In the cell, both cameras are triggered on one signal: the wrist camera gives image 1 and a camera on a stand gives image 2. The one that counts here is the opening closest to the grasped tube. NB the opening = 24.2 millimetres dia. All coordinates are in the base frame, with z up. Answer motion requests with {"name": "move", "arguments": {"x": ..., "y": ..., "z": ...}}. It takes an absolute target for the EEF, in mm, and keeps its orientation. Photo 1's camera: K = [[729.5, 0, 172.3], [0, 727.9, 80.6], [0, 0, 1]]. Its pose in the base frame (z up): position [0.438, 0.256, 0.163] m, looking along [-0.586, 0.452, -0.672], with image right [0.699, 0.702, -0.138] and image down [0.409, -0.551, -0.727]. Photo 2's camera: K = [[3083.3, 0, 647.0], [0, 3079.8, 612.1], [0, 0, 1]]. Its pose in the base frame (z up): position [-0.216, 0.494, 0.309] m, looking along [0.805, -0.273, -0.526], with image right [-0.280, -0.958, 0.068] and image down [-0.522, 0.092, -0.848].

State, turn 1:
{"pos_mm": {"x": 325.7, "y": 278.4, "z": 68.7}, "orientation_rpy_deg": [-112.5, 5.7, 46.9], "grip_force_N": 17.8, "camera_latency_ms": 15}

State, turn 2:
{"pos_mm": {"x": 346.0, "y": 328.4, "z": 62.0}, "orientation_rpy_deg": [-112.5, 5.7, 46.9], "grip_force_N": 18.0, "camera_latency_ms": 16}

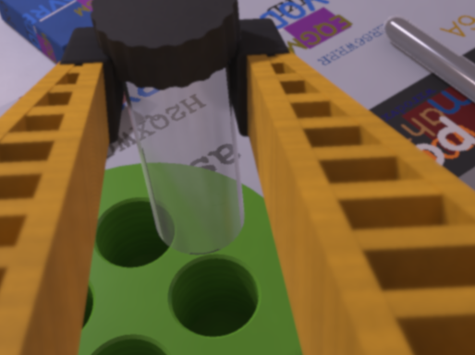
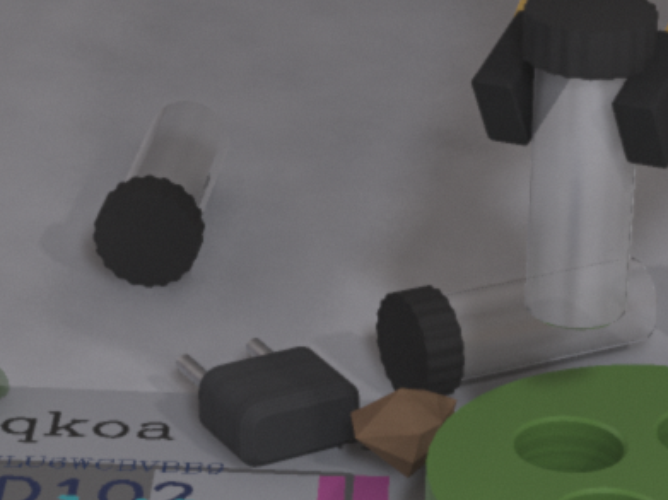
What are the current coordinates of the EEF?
{"x": 346.0, "y": 328.4, "z": 62.0}
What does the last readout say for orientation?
[-112.5, 5.7, 46.9]
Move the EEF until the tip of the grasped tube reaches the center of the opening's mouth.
{"name": "move", "arguments": {"x": 346.8, "y": 327.7, "z": 28.8}}
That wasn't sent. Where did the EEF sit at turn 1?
{"x": 325.7, "y": 278.4, "z": 68.7}
